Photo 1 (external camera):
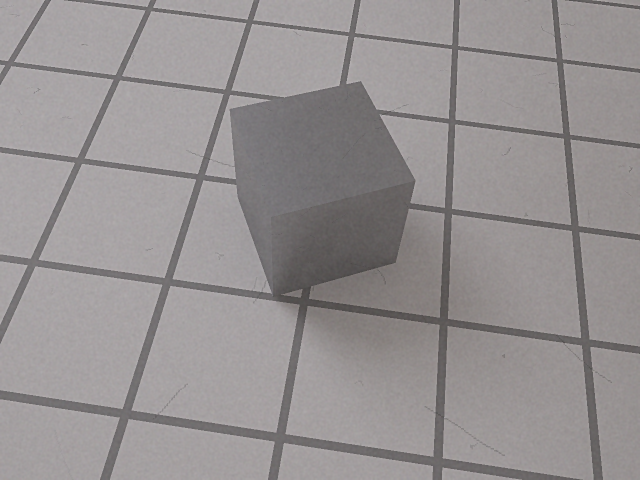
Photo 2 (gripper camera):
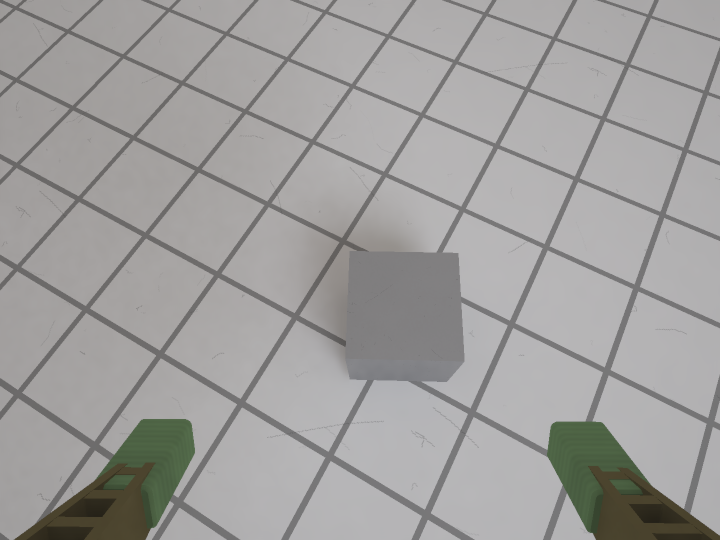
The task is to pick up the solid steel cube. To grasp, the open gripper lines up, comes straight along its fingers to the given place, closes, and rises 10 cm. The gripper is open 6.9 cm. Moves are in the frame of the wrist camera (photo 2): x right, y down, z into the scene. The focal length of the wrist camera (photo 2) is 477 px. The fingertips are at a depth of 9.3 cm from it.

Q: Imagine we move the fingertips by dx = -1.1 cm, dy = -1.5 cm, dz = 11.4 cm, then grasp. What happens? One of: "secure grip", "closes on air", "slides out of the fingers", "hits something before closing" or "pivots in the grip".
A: hits something before closing
